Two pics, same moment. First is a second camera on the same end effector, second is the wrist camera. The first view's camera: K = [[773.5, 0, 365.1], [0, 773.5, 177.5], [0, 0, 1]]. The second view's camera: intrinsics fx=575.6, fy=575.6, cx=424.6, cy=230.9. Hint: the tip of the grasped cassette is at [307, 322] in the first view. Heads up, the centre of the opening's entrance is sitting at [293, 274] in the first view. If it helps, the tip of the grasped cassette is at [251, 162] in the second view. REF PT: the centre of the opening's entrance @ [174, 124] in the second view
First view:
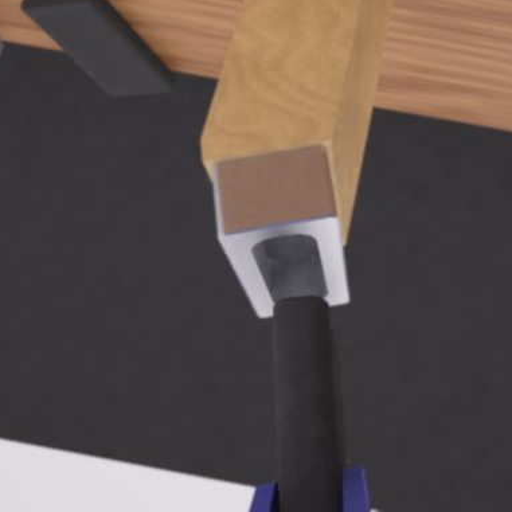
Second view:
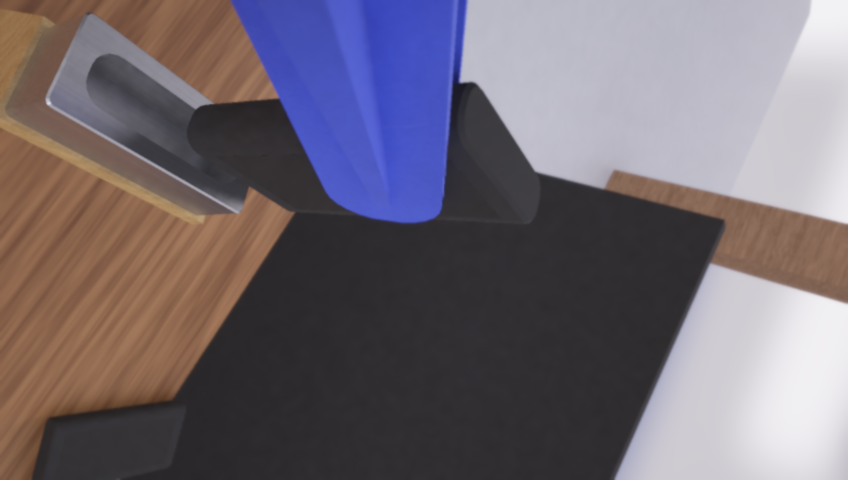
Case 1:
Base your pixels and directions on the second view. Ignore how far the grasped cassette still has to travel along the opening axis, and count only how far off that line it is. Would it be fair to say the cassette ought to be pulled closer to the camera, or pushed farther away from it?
pulled

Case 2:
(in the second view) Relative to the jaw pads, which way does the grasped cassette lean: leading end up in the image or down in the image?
Up

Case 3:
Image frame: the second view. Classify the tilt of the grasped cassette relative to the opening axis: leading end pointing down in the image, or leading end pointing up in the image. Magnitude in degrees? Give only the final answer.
4° up

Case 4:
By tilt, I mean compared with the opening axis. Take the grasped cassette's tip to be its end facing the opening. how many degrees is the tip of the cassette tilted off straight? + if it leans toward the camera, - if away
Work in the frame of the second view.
-2°
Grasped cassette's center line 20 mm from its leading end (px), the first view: [313, 416]
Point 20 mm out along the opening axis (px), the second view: [241, 112]
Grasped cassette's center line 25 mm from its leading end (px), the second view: [333, 162]
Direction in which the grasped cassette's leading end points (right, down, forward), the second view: [-0.86, -0.06, 0.51]
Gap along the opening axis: 4.4 mm
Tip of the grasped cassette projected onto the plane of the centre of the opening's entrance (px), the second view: [238, 164]
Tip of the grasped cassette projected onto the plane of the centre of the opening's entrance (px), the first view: [304, 302]
